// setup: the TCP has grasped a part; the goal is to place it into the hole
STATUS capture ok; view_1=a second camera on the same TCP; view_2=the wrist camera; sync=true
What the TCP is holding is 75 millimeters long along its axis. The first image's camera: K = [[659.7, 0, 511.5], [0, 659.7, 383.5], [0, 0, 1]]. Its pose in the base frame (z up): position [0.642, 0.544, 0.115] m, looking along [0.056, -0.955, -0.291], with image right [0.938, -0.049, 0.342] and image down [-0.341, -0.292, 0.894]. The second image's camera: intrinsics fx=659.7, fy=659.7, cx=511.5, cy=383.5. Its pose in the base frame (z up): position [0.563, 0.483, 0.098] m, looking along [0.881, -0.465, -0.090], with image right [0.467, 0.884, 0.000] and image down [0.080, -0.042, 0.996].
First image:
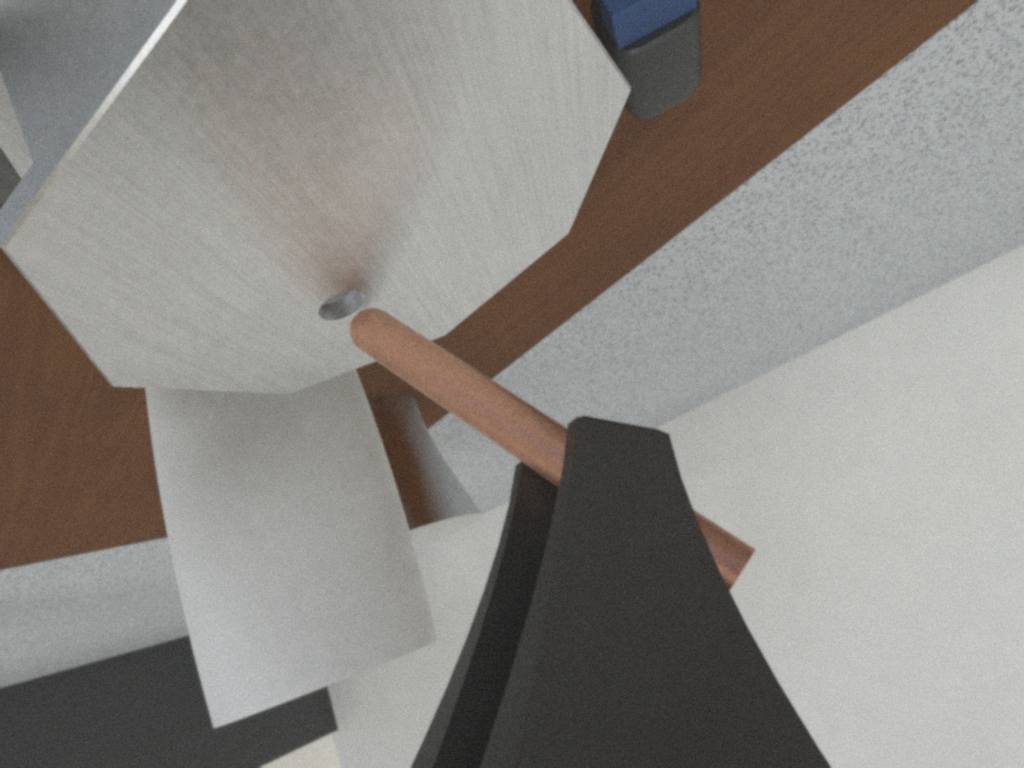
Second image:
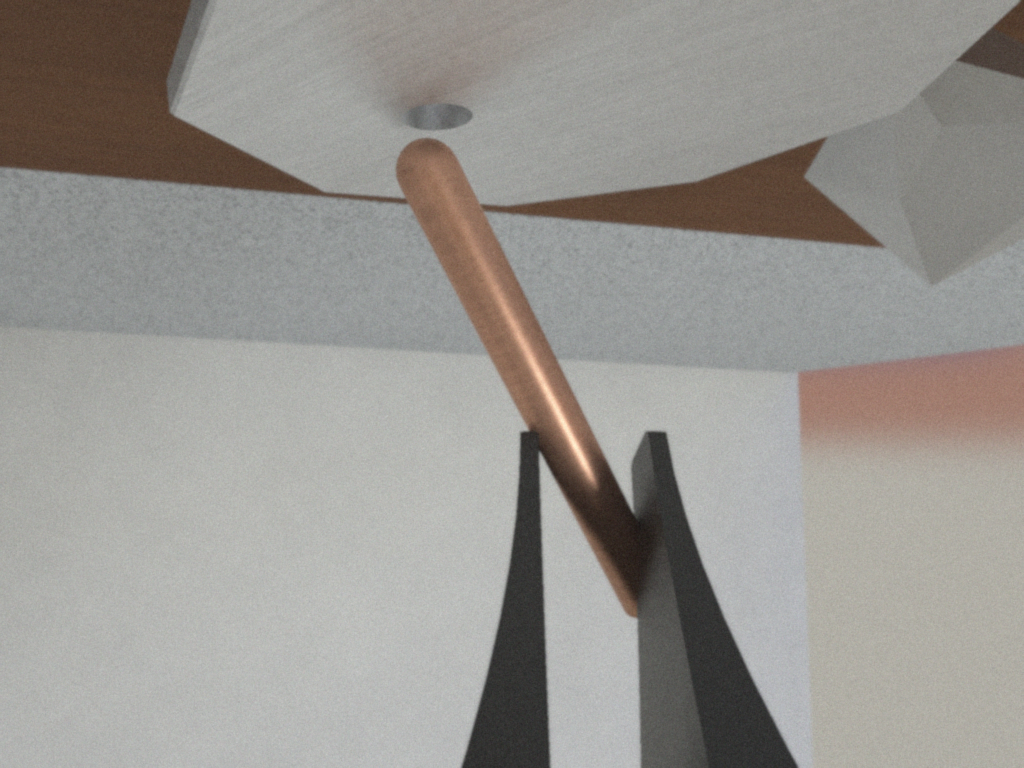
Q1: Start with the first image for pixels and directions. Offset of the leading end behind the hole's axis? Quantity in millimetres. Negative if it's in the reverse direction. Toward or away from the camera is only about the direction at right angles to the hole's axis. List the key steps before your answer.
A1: The first image: leading end at [358, 320], hole at [341, 305]
The second image: leading end at [412, 141], hole at [437, 117]
Let g be the gap along the axis, d the offset away from the first image's camera, and s the offset to the right in the first image
s ≈ 1.3 mm
In the first image it looks 3.6 mm out along the axis: 0.87 g + 0.5 d = 3.6
In the second image it looks -3.3 mm across the axis (right is positive): -0.88 d + 0.47 s = -3.3
Solving: g = 1.6 mm, d = 4.4 mm
=> 4.4

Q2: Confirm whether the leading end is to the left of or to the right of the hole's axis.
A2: right

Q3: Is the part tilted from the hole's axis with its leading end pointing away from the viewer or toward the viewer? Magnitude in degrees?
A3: 15 deg away

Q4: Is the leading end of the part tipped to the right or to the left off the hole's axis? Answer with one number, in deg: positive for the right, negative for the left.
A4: -23

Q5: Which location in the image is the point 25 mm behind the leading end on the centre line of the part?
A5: [459, 388]

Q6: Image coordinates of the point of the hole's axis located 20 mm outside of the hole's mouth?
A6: [390, 402]

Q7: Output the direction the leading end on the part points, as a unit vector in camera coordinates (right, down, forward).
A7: [-0.77, -0.49, 0.42]

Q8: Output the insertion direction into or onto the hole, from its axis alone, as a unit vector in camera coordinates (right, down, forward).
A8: [-0.48, -0.83, 0.29]

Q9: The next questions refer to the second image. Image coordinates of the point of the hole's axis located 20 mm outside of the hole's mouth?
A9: [451, 285]

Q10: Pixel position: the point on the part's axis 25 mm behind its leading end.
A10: [503, 318]

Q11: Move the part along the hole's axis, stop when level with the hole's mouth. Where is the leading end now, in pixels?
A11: [411, 128]

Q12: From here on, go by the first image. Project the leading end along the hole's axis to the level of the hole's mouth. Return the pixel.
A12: [354, 313]

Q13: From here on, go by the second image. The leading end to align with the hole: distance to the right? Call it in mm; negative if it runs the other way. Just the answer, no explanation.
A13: 3.3

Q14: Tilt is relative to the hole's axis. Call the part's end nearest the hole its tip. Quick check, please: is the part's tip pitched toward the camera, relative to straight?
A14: Yes

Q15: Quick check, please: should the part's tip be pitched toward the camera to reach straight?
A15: No

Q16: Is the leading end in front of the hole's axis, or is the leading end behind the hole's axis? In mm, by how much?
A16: 3.3 mm behind

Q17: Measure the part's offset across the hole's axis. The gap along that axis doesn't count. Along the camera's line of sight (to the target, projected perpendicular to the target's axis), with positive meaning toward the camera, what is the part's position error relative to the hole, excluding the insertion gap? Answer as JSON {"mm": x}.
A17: {"mm": -3.3}
